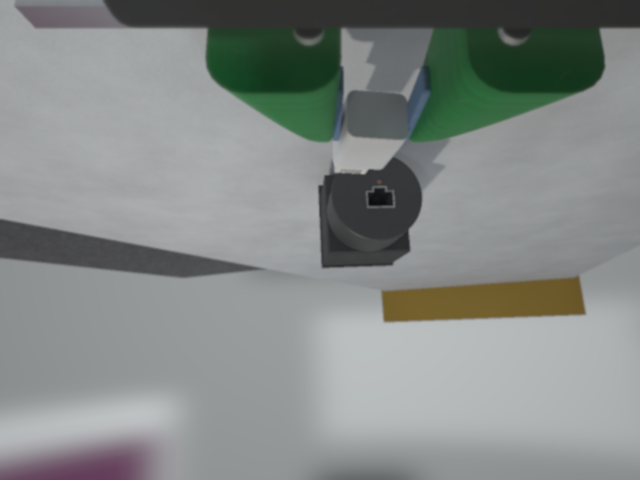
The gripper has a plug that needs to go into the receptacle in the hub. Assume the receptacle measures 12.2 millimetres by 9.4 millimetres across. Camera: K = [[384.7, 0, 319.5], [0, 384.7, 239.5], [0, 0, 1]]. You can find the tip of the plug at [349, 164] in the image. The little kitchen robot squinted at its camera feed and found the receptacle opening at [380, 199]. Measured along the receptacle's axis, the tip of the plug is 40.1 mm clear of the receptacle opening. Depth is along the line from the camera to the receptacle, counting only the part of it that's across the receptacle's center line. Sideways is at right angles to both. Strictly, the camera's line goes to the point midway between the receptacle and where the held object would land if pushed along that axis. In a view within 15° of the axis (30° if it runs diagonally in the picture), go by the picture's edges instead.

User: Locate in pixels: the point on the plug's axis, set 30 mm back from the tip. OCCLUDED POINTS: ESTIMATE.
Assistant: [370, 127]
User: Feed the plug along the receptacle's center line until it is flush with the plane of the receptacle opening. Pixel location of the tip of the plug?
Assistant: [339, 198]
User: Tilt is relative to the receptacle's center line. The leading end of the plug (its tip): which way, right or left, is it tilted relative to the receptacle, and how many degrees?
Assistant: Left, 5°
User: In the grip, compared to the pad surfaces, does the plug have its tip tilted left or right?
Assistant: left
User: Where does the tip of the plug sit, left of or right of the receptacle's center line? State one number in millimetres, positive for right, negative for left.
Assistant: -18
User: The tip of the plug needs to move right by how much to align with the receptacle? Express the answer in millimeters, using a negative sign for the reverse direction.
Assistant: 18
